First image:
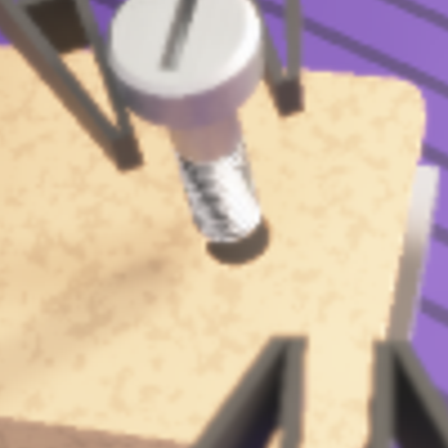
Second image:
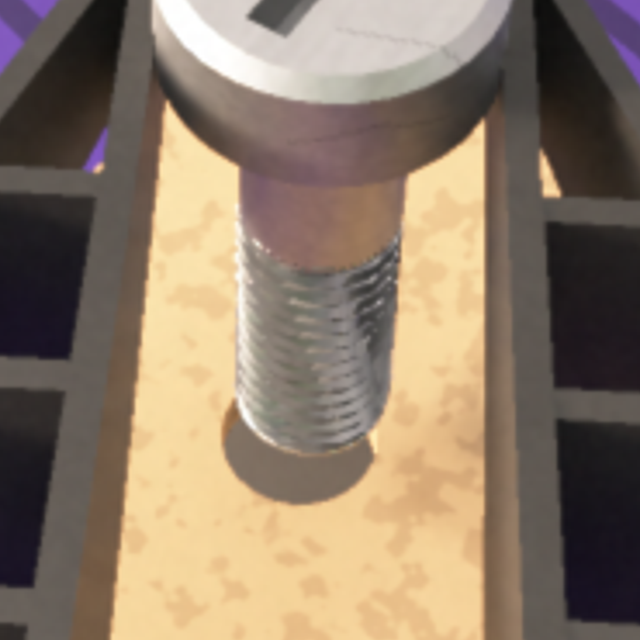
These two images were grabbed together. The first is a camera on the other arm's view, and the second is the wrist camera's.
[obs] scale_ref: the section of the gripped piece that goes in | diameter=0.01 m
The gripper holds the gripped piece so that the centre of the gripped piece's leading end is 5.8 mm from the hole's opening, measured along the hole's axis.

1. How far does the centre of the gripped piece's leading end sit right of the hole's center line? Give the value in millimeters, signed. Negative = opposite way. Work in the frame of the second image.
0.7

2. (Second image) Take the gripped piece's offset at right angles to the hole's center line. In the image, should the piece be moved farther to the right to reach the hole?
No

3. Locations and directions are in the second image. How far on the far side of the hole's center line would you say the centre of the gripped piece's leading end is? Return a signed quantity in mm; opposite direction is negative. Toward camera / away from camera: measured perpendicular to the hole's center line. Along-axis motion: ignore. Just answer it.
-0.3
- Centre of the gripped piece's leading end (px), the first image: [226, 214]
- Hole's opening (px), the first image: [237, 235]
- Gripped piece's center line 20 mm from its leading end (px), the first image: [206, 134]
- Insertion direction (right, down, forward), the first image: [0.11, 0.44, 0.89]
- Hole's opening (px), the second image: [299, 435]
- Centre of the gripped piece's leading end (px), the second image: [312, 392]
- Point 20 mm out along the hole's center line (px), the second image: [307, 259]
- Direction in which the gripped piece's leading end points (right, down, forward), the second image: [0.00, 0.64, 0.77]
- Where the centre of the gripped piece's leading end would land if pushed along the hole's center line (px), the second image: [309, 440]
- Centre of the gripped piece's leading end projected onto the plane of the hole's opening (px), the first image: [232, 235]
